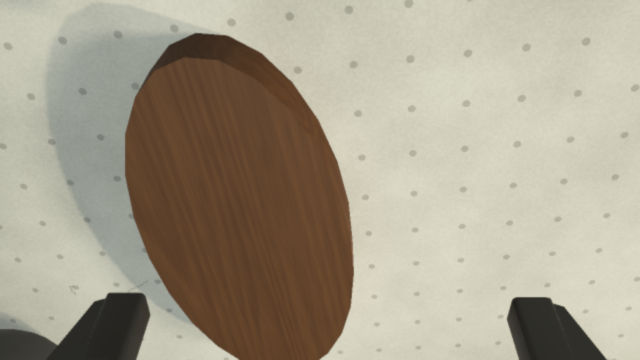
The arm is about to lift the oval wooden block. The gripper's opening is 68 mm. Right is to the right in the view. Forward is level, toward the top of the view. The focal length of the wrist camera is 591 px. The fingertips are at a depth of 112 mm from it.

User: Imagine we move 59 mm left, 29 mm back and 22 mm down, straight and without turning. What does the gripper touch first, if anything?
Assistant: Nothing
